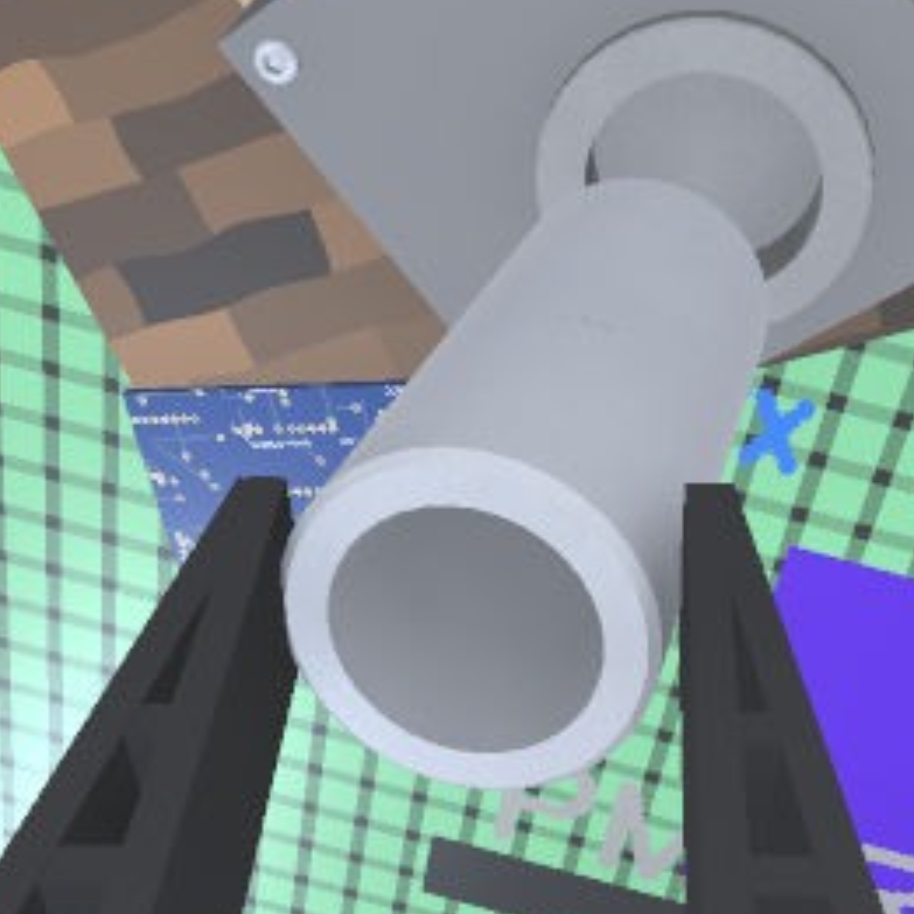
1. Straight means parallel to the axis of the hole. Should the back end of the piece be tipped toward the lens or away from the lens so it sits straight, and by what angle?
Away from the lens, 9°
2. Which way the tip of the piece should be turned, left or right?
It should be turned to the left.
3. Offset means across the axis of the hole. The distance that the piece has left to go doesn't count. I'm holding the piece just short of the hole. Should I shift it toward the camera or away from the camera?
I should shift it toward the camera.
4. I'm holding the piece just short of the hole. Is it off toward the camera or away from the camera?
It's off away from the camera.
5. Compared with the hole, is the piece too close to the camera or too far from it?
Too far
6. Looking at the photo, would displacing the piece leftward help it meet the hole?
No
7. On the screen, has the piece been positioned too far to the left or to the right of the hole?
It has been positioned too far to the left.
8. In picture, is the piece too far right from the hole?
No
